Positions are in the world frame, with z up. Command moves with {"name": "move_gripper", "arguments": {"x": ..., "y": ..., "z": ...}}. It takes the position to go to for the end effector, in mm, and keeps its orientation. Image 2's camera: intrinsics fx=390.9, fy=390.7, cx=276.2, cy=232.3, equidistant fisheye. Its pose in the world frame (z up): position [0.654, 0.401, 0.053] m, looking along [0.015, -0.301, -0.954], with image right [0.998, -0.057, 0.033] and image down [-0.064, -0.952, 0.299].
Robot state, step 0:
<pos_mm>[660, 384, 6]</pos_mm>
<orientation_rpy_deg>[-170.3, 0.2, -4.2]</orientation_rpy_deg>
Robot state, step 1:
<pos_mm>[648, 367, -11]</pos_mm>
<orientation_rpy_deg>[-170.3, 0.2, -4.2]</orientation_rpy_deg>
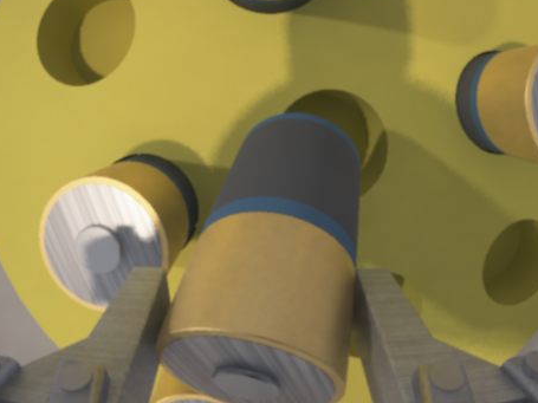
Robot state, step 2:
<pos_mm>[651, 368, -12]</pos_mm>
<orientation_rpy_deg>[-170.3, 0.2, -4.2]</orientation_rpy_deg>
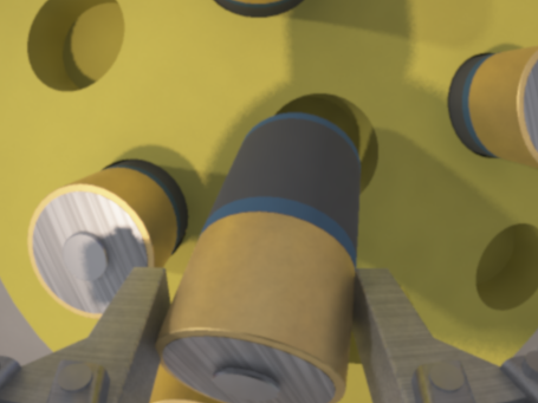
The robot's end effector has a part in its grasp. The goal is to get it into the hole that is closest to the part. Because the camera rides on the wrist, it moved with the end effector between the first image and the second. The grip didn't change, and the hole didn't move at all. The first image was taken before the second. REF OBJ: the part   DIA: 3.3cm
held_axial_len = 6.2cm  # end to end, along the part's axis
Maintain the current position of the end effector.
{"name": "move_gripper", "arguments": {"x": 651, "y": 368, "z": -12}}

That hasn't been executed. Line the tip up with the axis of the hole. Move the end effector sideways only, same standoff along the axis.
{"name": "move_gripper", "arguments": {"x": 658, "y": 370, "z": -12}}
